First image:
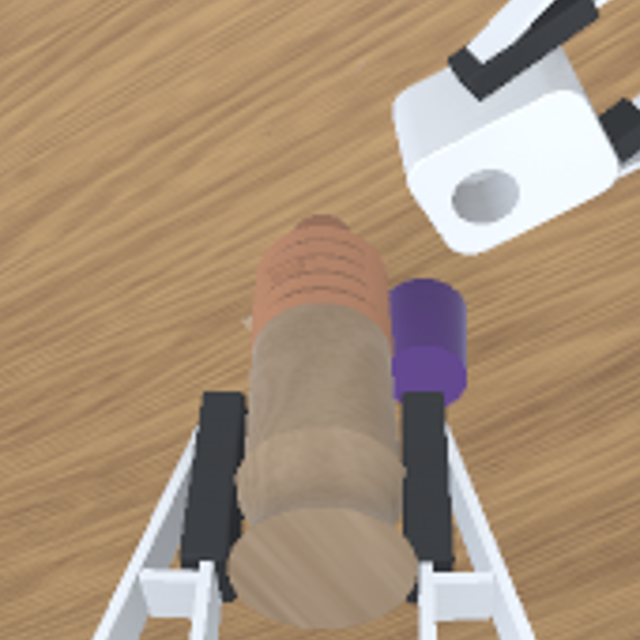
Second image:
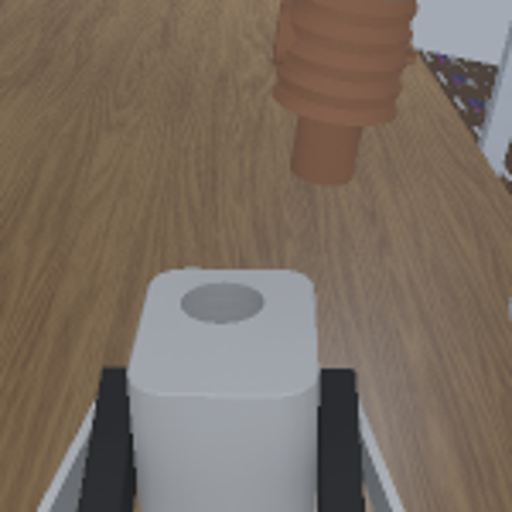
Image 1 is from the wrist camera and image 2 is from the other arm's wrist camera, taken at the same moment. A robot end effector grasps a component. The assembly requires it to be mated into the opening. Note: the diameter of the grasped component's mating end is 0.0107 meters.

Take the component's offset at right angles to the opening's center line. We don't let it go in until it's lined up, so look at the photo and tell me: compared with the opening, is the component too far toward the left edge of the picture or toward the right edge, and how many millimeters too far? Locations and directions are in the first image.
Toward the left edge, 29.0 mm
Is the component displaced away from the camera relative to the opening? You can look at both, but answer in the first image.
No
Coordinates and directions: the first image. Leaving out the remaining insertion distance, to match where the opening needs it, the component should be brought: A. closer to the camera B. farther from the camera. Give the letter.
B
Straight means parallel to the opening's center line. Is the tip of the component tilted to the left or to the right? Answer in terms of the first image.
The tip is tilted to the right.
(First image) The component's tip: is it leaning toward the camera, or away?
away
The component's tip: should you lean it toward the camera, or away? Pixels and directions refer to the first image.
toward
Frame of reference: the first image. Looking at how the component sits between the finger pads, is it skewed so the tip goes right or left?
Left
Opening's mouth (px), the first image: (486,197)
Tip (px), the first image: (321,240)
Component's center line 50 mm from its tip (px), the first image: (321,441)
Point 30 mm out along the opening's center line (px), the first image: (521,313)
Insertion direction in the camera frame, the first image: [-0.12, -0.49, 0.86]
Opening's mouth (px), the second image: (222,302)
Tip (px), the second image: (321,173)
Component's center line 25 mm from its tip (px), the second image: (347,28)
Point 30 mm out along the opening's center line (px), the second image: (217,107)
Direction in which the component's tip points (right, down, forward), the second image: [-0.16, 0.94, 0.29]
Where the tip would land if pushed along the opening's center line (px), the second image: (320,227)
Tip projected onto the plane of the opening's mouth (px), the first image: (317,204)
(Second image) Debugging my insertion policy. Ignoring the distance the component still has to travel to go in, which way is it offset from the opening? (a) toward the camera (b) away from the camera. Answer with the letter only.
b
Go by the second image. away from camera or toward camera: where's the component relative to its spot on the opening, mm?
away from camera, 25.4 mm
